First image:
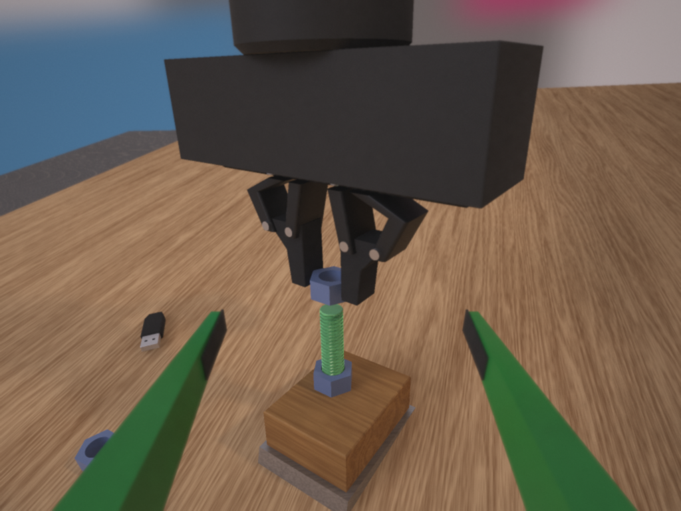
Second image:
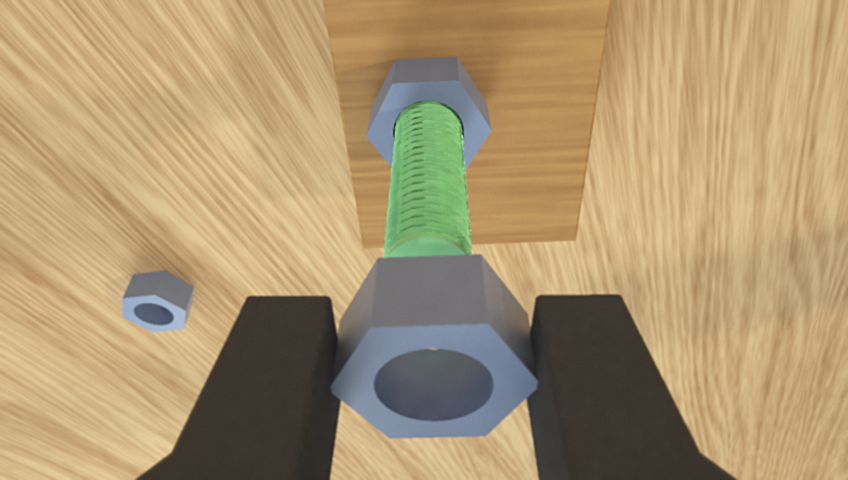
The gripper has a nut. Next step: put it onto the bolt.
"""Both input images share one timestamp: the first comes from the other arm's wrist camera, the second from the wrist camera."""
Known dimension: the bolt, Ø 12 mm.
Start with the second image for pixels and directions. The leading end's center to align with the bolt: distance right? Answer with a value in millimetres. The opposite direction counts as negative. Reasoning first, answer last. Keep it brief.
Leading end at (433, 315), bolt at (427, 270)
Gap along the axis ≈ 7.9 mm
Pushed straight on, it lands at (433, 269)
Its miss has a component of 5.1 px right
Scale that way ≈ 7.76 px/mm
Offset = 5.1 / 7.76 = 0.7 mm
So: -0.7

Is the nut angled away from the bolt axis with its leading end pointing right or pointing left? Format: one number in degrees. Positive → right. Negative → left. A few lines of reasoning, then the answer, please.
Leading end at (433, 315)
10 mm back along its center line: (433, 385)
If it were straight, that would be at (433, 385)
The difference has a component of 0.0 px right
At about 9.55 px/mm, that's 0.0 / 9.55 = 0.0 mm
Its tail end leans asin(0.0 / 10) = 0° that way
So: 0

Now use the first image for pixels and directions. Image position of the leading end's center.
(332, 294)

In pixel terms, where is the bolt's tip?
(331, 308)

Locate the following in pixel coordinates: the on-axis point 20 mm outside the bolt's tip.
(330, 271)

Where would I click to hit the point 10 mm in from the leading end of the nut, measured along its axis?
(331, 276)

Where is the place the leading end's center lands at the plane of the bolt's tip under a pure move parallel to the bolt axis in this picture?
(332, 309)
